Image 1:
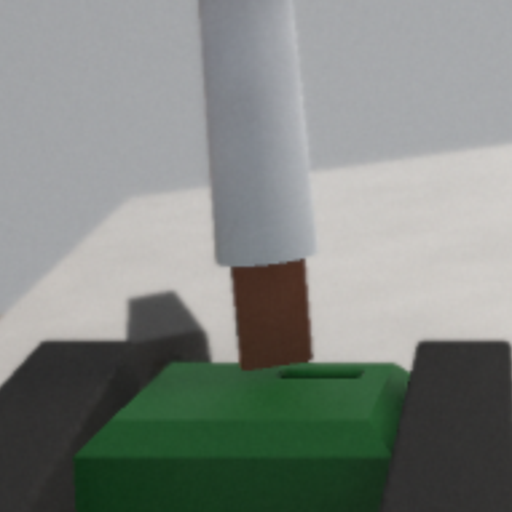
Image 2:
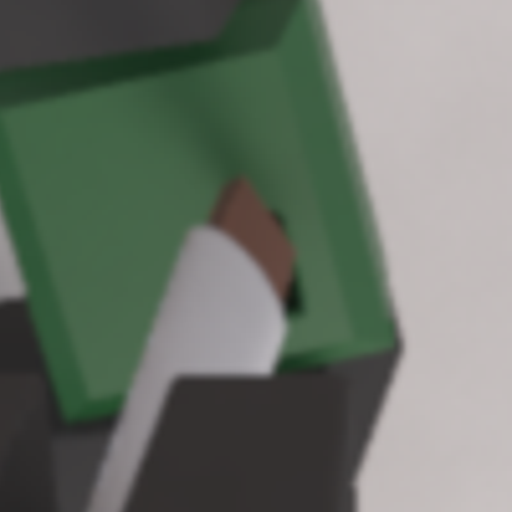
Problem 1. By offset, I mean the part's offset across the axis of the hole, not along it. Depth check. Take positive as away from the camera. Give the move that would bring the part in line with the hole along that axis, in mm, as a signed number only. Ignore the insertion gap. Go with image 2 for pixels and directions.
+3.7
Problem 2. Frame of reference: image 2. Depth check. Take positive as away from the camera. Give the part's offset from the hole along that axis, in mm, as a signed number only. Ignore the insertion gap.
-3.7
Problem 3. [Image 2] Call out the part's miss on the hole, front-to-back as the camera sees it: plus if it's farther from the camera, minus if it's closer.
-3.7 mm
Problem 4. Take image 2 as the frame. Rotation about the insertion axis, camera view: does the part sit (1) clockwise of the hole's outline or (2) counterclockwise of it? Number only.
2
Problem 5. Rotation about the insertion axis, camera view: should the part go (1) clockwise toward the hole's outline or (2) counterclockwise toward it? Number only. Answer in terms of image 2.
1
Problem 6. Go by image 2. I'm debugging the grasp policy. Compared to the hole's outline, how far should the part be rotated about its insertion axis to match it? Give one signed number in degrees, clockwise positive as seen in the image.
19°
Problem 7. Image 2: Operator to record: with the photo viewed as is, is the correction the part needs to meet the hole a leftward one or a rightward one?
Rightward
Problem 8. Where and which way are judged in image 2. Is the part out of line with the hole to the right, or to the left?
left
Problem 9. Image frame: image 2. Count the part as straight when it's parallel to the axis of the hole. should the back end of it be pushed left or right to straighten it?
right
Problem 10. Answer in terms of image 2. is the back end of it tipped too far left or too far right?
left
